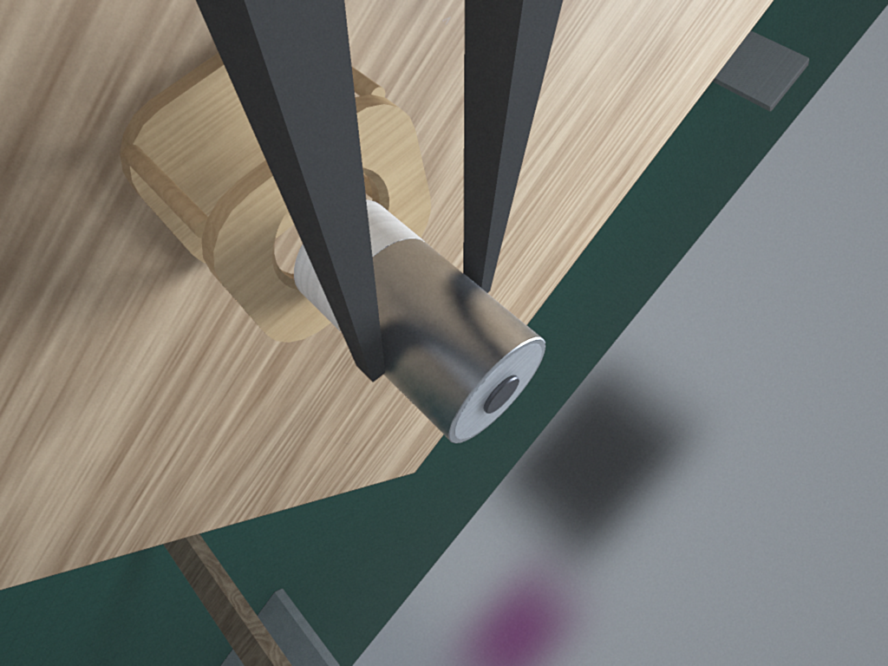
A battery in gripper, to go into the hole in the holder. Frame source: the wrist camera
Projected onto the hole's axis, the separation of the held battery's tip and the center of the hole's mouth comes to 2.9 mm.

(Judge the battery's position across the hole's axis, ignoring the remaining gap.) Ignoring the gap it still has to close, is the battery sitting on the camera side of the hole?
No
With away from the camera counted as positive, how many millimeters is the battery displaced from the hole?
5 mm
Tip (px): [342, 250]
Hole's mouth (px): [334, 232]
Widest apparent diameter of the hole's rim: 129 px
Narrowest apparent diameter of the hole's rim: 80 px
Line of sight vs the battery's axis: 55°
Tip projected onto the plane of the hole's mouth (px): [336, 244]
